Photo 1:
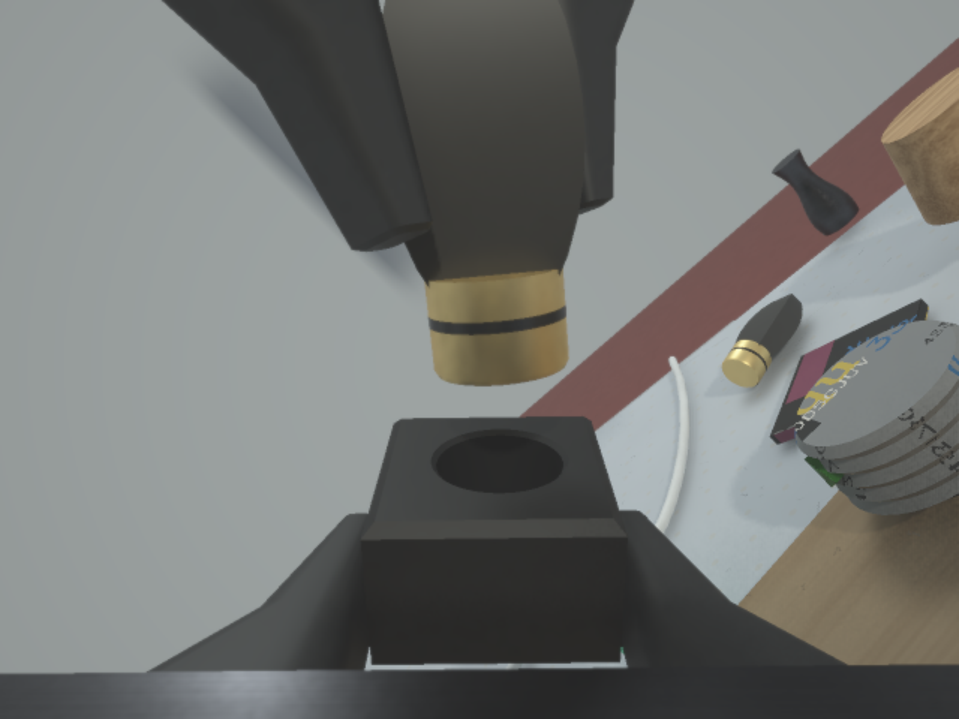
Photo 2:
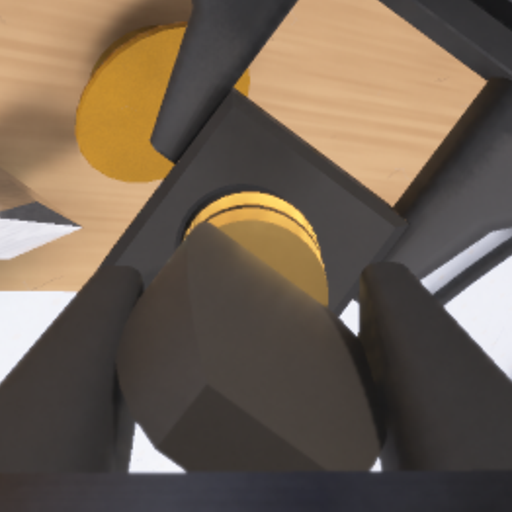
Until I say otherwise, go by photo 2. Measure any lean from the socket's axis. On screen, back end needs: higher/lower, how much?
Higher, 7°
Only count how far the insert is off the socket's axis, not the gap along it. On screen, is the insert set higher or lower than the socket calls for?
higher
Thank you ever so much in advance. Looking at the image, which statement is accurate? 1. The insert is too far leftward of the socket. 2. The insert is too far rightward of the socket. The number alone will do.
2
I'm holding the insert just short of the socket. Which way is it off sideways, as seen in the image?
Right.
